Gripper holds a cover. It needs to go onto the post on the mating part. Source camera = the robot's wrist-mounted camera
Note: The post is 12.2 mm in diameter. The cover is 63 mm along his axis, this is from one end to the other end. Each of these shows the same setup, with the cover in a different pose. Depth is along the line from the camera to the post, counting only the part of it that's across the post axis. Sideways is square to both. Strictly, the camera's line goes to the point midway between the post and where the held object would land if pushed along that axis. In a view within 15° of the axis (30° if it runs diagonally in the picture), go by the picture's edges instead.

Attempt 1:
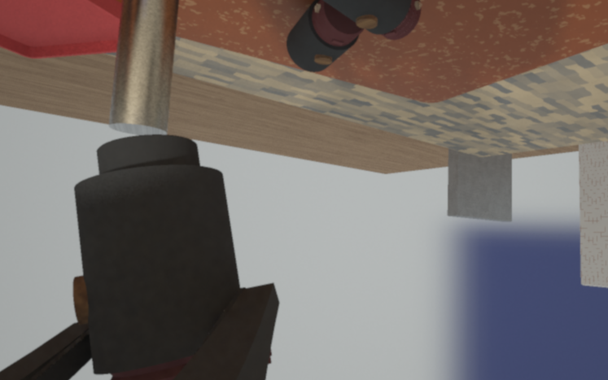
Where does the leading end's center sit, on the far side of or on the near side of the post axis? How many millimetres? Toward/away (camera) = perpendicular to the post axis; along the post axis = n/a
2.6 mm to the far side

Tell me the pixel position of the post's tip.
[138, 130]

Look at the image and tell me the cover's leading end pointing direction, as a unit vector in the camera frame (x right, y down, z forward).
[-0.20, -0.97, 0.14]

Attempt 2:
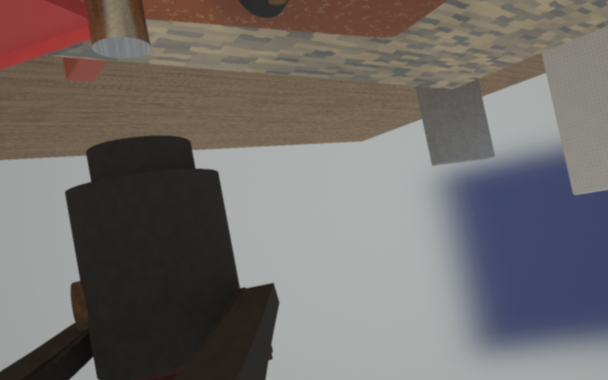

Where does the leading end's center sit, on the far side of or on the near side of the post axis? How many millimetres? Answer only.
0.1 mm to the near side

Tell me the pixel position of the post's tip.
[122, 48]

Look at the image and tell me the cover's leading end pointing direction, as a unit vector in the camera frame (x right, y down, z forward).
[-0.20, -0.98, 0.04]

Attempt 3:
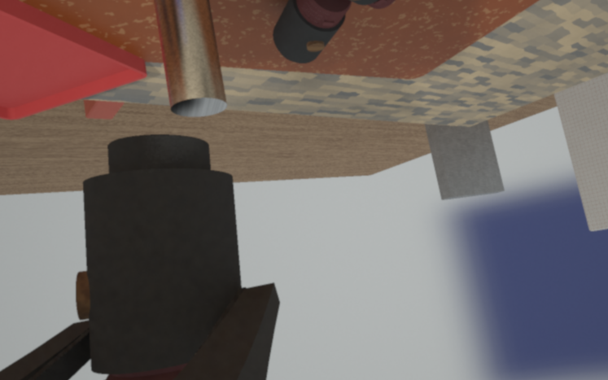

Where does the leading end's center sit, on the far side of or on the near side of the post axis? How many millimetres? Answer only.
9.8 mm to the far side

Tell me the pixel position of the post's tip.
[199, 107]

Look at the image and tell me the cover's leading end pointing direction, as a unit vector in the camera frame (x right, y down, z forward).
[-0.11, -0.99, 0.10]

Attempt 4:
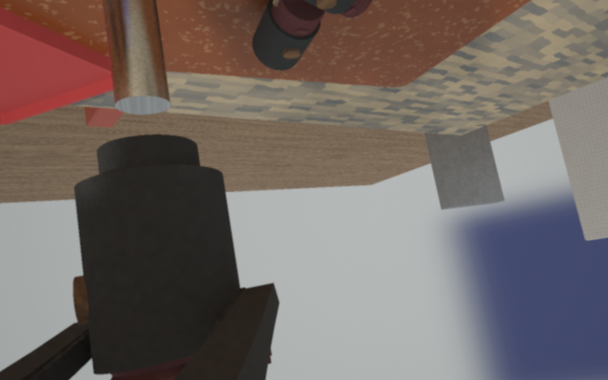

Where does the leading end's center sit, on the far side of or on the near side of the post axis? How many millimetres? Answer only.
0.0 mm

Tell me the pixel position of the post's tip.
[143, 105]

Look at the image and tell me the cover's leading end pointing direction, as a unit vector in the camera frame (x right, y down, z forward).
[-0.20, -0.97, 0.14]

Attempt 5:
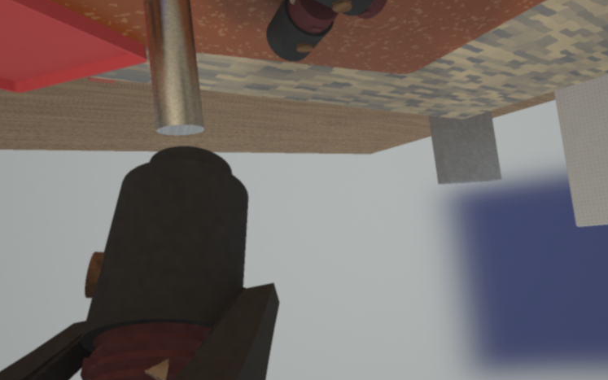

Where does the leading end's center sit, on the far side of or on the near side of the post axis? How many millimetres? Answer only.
2.1 mm to the far side

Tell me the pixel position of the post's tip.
[181, 130]

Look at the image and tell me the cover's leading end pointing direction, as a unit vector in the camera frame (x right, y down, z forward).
[-0.12, -0.82, 0.56]

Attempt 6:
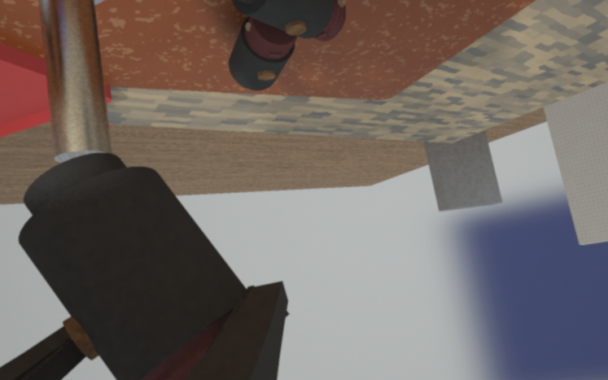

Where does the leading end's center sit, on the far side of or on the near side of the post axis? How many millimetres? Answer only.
3.2 mm to the near side

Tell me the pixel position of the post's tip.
[84, 157]

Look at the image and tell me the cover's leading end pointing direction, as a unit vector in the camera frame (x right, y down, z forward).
[-0.63, -0.77, 0.09]

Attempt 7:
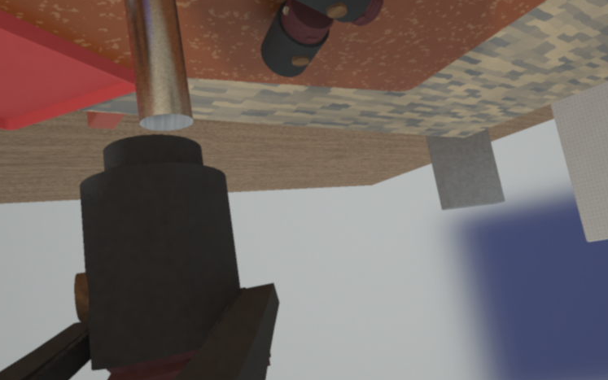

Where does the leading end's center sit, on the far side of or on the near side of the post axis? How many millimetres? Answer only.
2.1 mm to the far side

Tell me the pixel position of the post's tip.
[167, 122]

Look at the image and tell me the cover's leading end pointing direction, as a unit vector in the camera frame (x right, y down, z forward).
[-0.20, -0.96, 0.20]

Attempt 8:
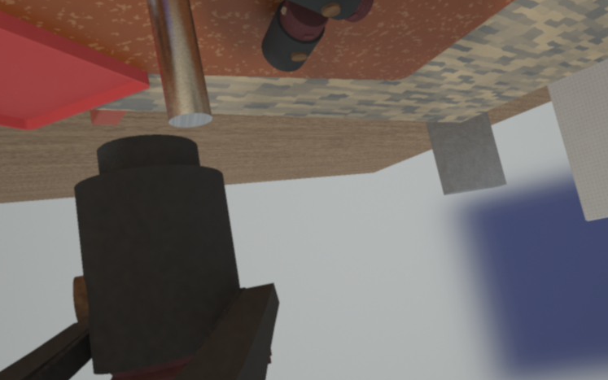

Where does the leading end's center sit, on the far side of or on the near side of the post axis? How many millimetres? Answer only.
20.3 mm to the near side

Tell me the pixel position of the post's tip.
[191, 120]

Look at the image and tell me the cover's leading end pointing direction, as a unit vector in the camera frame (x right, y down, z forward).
[-0.20, -0.97, 0.14]
